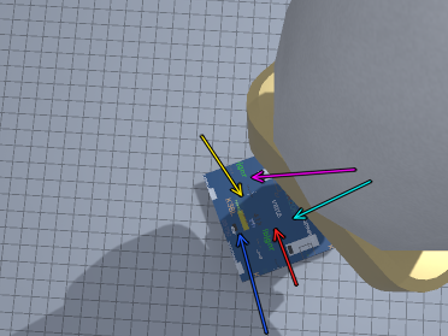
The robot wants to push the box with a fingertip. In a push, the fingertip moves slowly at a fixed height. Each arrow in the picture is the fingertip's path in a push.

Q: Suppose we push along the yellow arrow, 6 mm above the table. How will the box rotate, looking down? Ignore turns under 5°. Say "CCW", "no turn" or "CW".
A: CCW

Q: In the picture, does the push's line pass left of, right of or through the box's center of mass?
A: Left of it

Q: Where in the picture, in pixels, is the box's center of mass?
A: (269, 212)

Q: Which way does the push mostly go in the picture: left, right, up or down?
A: down

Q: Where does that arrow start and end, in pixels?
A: From (201, 136) to (241, 194)
